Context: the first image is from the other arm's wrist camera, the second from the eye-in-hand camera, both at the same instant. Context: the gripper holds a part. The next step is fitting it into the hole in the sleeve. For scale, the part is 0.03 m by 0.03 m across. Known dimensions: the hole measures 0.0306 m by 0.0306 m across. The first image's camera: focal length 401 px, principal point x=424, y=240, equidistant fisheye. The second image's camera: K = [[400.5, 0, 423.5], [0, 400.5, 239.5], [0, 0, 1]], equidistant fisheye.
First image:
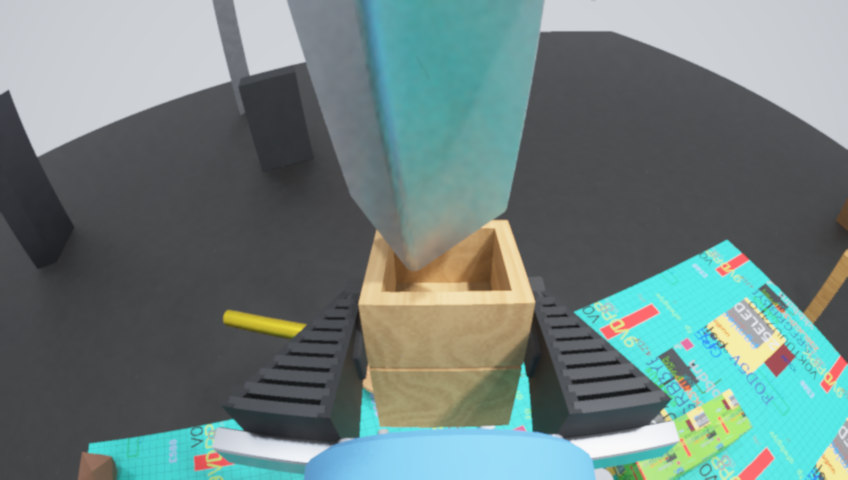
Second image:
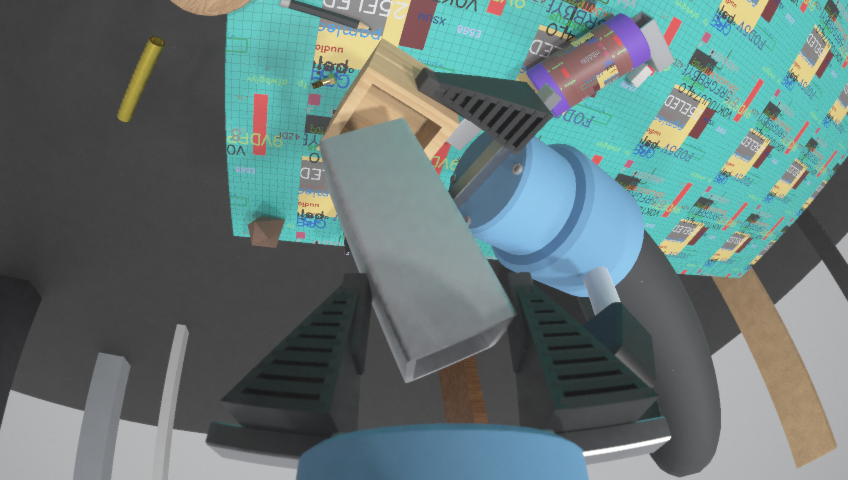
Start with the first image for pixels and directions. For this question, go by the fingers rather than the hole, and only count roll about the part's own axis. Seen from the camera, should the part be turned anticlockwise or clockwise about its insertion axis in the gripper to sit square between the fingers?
Anticlockwise
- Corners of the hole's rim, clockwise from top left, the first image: x=392, y=228, x=495, y=227, x=512, y=290, x=380, y=292
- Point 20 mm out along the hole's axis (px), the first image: x=445, y=185
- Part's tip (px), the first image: x=426, y=198
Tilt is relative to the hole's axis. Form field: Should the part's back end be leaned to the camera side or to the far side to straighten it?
The back end should be leaned 30.9° to the far side.
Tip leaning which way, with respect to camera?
Away from the camera.
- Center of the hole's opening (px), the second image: x=385, y=136
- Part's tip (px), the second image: x=365, y=158
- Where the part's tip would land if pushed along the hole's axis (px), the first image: x=427, y=248
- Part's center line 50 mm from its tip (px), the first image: x=411, y=22
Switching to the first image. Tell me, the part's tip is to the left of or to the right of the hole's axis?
Left
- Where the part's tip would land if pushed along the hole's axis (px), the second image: x=370, y=140
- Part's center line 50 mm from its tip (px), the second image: x=422, y=280
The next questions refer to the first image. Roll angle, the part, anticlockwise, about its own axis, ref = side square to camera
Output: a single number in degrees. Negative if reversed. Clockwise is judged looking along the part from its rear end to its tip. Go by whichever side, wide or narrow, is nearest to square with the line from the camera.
32.0
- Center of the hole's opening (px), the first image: x=445, y=256
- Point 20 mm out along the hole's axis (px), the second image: x=380, y=162
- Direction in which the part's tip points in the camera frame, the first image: [0.05, 0.48, 0.87]
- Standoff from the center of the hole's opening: 14.8 mm
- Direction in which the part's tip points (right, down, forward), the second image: [-0.40, -0.80, 0.44]
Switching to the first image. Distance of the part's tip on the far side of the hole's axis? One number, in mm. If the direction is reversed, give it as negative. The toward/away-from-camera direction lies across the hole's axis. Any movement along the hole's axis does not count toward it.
3.9
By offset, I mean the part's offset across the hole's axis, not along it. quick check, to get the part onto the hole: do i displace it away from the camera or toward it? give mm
toward the camera, 3.9 mm
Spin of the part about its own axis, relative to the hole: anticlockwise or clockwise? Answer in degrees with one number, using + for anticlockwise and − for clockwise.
35.6
